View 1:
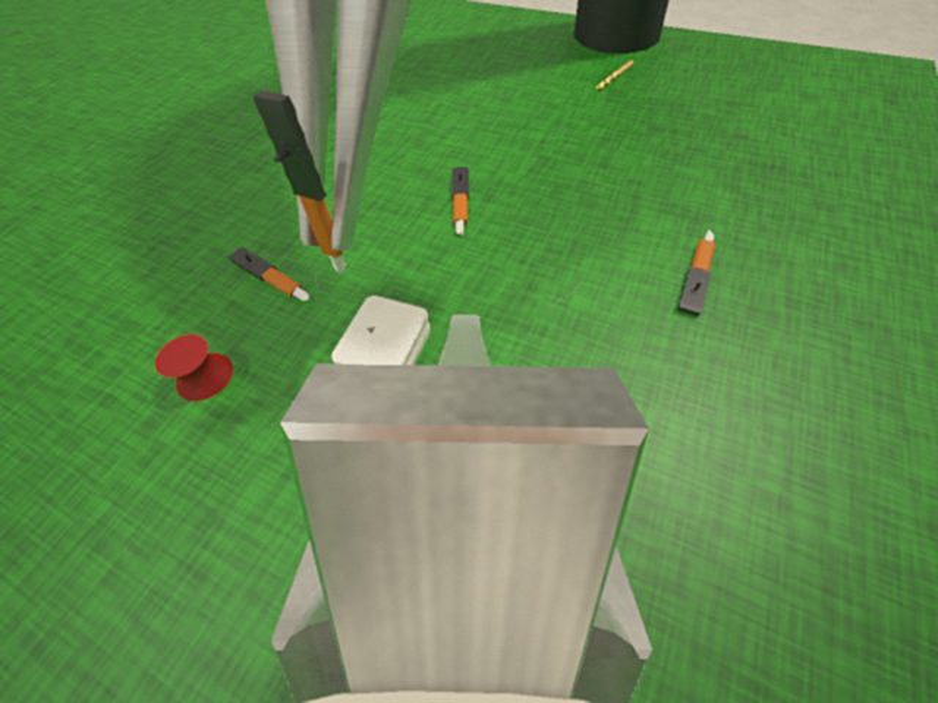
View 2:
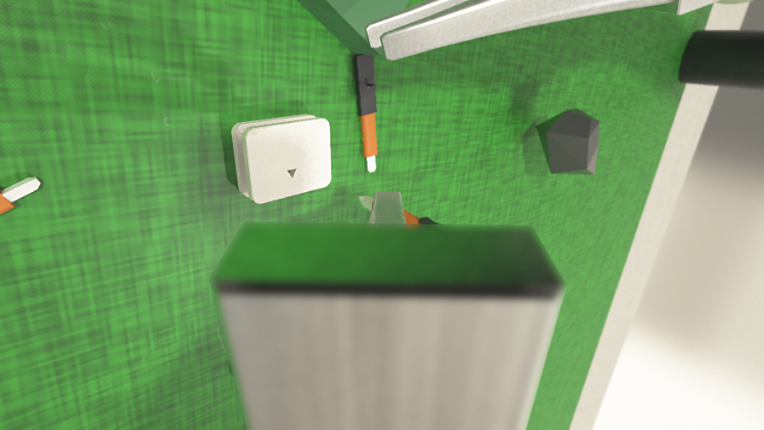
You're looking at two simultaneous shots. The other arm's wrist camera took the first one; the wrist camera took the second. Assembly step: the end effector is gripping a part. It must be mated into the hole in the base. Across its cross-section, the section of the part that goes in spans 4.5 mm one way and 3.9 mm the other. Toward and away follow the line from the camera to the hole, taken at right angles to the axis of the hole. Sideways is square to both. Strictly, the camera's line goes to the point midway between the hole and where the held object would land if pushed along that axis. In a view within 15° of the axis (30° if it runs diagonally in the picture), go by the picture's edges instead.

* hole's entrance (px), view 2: (292, 172)
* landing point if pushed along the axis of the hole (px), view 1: (366, 337)

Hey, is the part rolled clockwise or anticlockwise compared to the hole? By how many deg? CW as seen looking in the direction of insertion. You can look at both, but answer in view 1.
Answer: Hard to tell from this view: somewhere between 15° clockwise and 13° anticlockwise. A closer look or another angle would help.

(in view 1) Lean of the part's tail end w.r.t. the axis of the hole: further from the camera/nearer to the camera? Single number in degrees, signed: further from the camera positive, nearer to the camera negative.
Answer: 4

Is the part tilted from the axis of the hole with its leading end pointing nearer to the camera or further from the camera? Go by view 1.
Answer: nearer
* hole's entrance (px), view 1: (371, 329)
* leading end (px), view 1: (340, 271)
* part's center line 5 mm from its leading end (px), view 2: (368, 202)

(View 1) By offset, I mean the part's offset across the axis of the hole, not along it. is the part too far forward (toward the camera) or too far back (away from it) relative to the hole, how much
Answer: too far forward, 3.4 mm

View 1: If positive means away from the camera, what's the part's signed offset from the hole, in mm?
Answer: -3.4 mm
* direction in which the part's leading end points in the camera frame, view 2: [-0.63, -0.37, 0.68]
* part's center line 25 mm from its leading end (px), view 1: (319, 217)
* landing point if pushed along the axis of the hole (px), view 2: (300, 170)
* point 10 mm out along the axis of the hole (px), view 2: (303, 178)

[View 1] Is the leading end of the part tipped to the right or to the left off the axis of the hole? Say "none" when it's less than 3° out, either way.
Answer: none
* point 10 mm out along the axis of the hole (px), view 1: (366, 316)
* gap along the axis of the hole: 44.0 mm
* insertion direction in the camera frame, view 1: [0.05, 0.54, 0.84]
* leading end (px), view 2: (361, 198)

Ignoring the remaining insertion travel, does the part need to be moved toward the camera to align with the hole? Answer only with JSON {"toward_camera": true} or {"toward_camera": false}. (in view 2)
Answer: {"toward_camera": true}

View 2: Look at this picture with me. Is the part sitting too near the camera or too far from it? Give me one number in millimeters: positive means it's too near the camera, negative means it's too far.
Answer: -3.9 mm

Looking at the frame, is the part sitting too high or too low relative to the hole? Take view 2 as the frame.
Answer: Too high

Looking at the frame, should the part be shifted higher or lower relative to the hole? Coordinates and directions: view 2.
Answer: Lower
